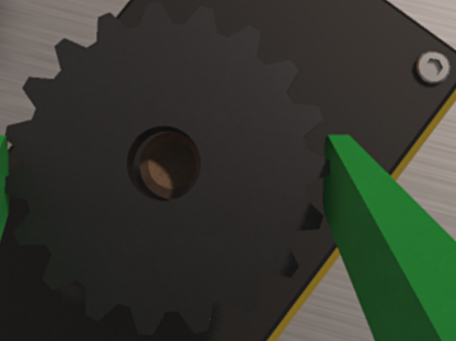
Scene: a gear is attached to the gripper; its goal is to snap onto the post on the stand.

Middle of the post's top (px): x=172, y=164
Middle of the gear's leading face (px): x=168, y=166
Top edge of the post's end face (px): x=172, y=140
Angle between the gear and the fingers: 25 degrees
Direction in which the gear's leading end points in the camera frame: [0.09, 0.22, 0.97]
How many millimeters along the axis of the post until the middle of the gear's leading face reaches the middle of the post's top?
Can't tell exactly from nearly end-on: roughly 0 to 11 mm. A side view would help.
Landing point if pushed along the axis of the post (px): x=168, y=166
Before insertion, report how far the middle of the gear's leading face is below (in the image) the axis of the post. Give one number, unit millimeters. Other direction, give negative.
0.2
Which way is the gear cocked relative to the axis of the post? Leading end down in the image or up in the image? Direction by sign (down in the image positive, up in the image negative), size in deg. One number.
0
